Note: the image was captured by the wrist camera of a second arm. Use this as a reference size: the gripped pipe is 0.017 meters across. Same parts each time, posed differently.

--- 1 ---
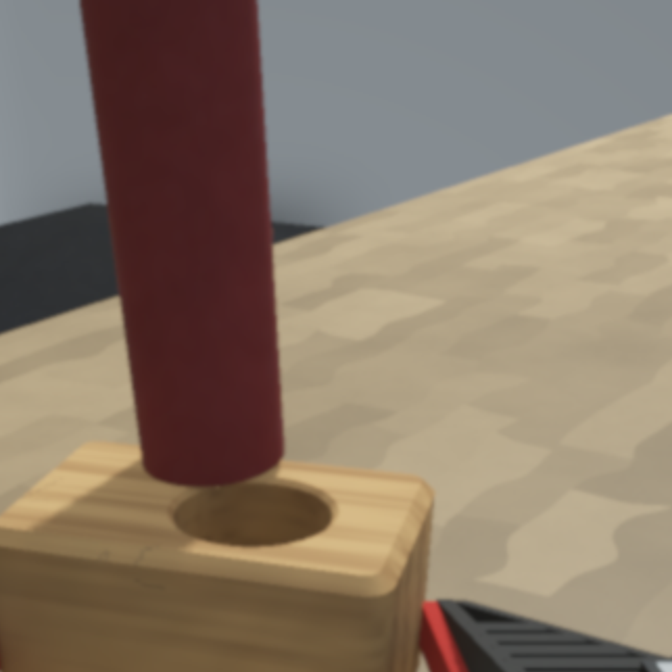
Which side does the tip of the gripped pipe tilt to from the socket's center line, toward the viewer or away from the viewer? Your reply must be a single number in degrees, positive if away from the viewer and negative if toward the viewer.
+3

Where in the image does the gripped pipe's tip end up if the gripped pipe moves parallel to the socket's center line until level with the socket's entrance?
[213, 462]

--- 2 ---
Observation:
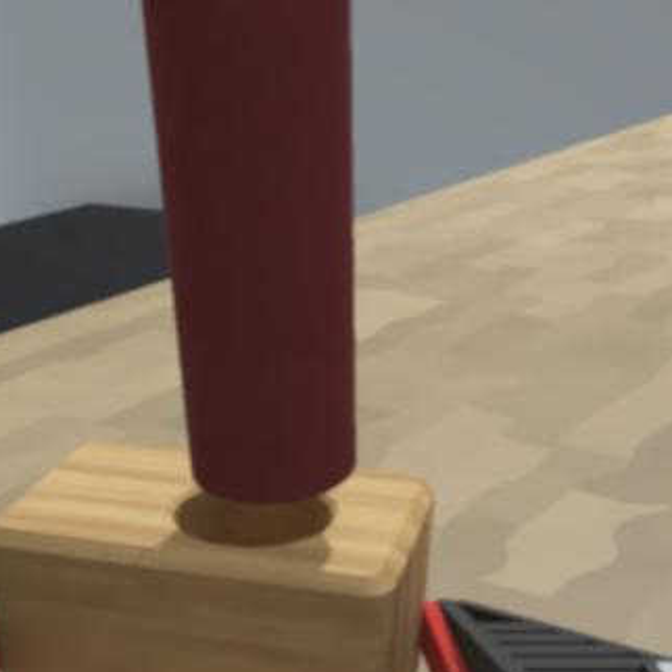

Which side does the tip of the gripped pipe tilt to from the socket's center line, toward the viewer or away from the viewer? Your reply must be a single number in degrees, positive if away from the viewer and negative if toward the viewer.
+5

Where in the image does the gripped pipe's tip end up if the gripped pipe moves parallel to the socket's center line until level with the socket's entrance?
[272, 522]

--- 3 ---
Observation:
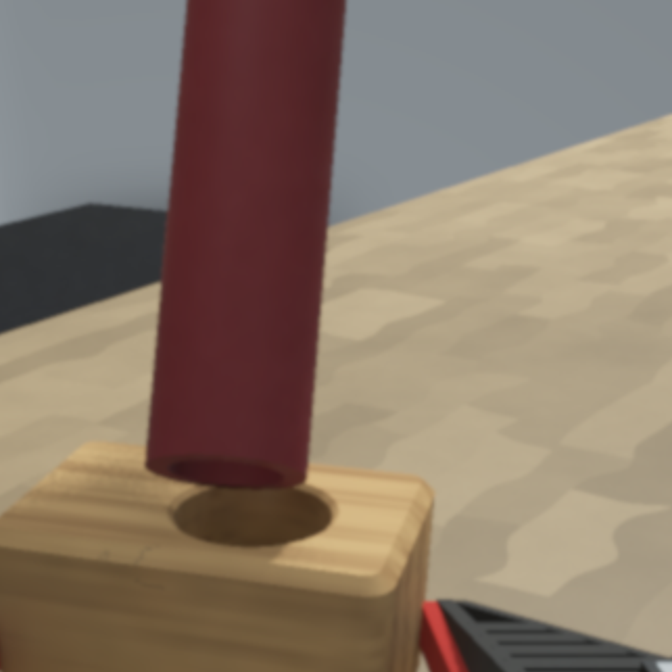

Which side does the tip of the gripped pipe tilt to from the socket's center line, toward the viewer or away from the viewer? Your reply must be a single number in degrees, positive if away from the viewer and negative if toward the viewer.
-34

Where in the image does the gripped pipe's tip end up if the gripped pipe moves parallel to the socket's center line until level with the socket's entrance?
[226, 519]

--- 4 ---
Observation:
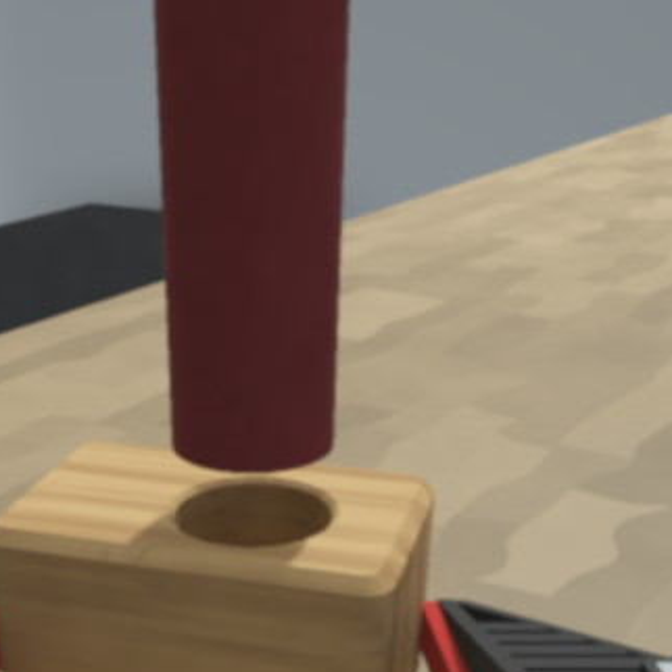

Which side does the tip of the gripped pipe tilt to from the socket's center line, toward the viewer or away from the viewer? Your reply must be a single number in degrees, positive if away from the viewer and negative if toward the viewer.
0

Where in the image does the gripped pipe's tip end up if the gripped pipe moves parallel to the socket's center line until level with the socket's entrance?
[252, 509]

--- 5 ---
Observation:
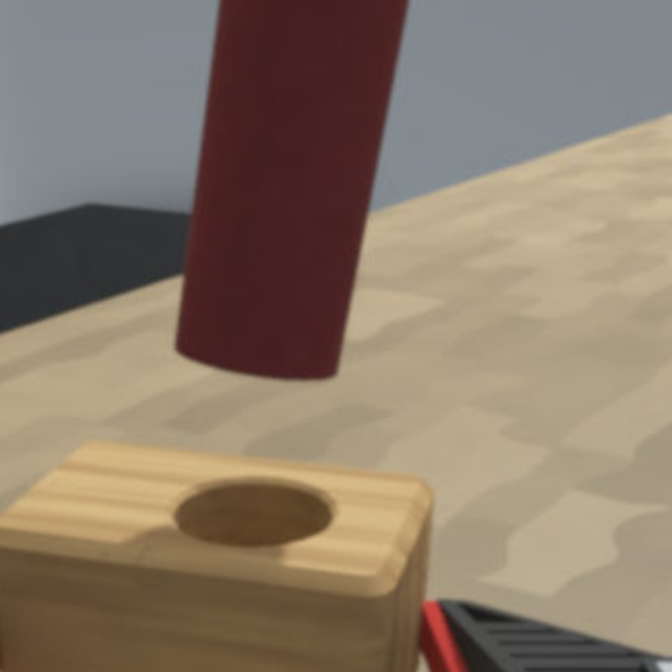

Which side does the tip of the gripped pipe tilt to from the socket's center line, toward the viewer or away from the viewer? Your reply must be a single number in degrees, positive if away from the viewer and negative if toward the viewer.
-6

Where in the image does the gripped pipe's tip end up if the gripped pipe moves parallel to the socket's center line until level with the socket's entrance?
[256, 501]

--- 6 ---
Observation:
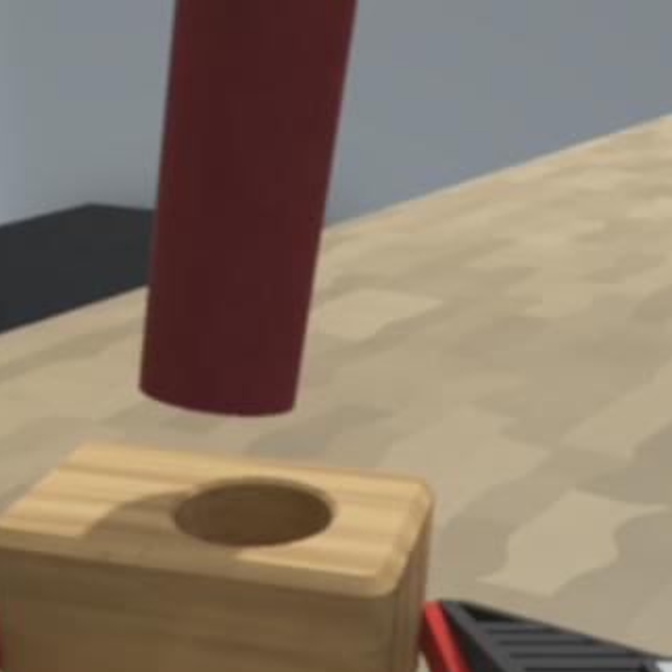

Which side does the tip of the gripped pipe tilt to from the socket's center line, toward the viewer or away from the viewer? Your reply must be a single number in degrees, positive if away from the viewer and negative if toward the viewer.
-6

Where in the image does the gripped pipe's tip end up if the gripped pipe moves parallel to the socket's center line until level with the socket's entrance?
[218, 489]

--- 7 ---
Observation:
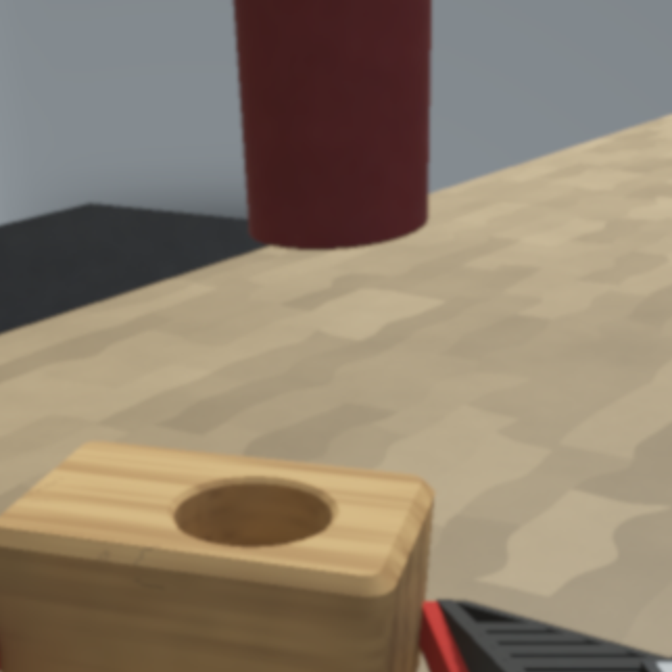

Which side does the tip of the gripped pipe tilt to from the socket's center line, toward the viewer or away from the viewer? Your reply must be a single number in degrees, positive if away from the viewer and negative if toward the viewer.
+4

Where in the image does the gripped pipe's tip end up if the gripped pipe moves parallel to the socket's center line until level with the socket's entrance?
[327, 504]

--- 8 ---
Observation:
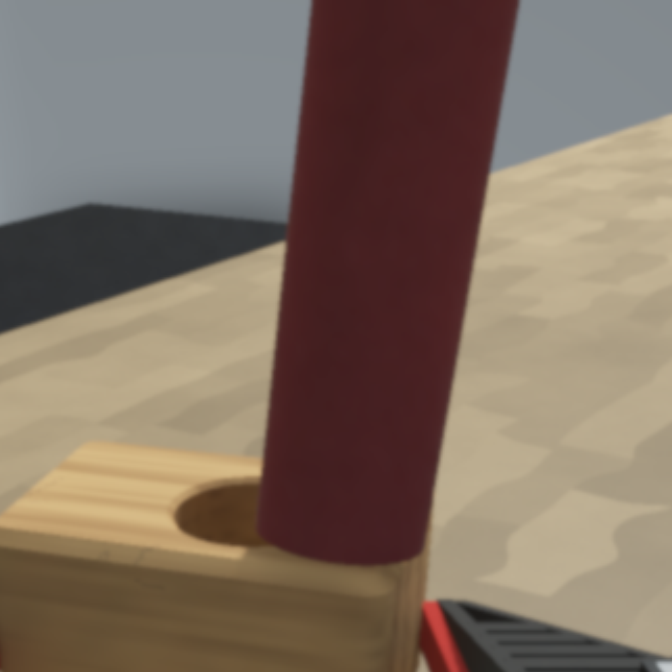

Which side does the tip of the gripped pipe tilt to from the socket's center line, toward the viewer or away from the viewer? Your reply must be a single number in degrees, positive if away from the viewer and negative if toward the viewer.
-6

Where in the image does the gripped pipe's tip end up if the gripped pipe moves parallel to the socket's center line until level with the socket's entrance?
[339, 546]
